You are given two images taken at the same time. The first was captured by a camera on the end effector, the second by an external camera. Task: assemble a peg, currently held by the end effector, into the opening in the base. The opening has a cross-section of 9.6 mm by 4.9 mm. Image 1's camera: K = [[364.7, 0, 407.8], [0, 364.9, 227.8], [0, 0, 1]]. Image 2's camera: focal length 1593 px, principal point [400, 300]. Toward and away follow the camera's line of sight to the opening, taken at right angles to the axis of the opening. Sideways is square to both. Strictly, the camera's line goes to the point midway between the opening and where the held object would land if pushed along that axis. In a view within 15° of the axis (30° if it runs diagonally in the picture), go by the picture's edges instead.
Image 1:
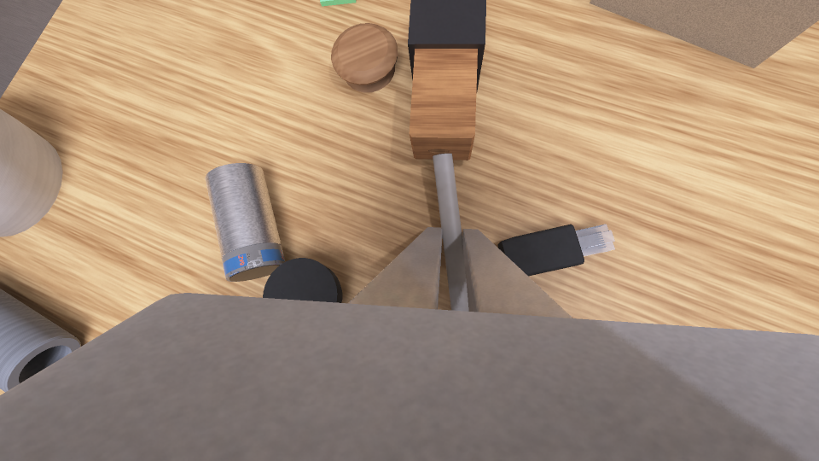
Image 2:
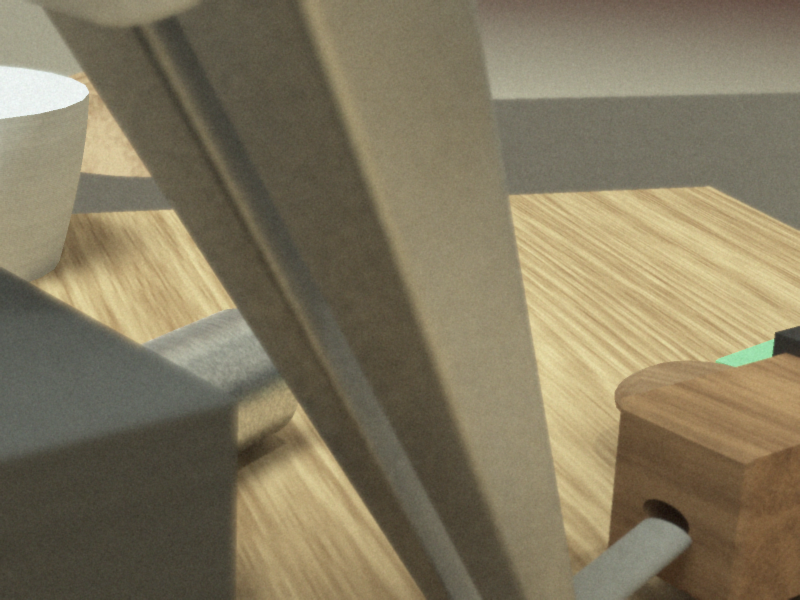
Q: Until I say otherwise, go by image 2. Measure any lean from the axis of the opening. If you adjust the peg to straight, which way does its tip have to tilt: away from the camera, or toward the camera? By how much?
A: Toward the camera, 2 degrees
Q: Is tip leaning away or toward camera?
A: away
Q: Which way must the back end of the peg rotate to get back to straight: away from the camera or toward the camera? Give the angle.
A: Away from the camera, 2°
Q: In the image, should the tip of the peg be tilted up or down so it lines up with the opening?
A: down
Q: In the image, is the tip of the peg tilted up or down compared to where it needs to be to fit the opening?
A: up
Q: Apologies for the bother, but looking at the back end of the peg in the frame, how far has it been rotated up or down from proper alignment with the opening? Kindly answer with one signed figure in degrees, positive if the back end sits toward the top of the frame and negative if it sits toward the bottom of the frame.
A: -14°
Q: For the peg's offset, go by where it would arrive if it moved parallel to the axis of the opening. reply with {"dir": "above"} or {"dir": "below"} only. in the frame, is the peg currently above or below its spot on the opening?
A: {"dir": "below"}
